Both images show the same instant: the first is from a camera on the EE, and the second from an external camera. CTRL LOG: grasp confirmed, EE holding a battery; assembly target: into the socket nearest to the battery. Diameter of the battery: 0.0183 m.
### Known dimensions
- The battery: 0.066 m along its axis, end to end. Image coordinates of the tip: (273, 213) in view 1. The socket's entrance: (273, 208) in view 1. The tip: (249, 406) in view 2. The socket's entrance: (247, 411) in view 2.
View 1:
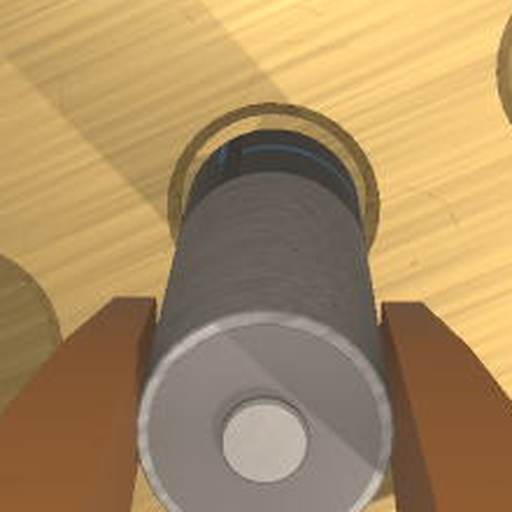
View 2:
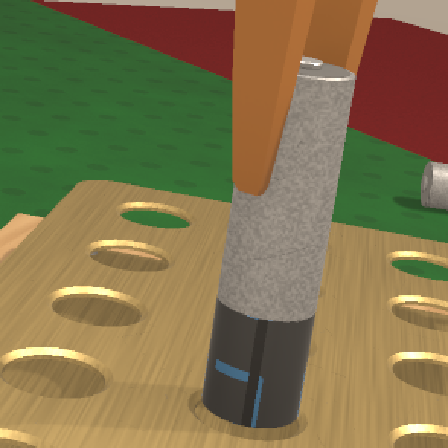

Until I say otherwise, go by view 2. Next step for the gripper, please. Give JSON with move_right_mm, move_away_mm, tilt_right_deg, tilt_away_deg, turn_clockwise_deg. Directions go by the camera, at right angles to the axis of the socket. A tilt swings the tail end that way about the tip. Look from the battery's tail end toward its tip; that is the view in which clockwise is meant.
{"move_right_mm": -0.2, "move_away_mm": 0.1, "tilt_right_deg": 0, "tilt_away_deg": 0, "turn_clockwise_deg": 0}
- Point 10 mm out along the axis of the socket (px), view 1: (272, 232)
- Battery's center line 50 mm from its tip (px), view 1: (267, 367)
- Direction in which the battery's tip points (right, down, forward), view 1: [0.01, -0.33, 0.95]
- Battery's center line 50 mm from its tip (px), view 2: (291, 148)
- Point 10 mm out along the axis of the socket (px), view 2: (255, 361)
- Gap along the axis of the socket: 1 mm
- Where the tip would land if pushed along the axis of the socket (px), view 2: (248, 412)
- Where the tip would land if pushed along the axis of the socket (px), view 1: (273, 211)
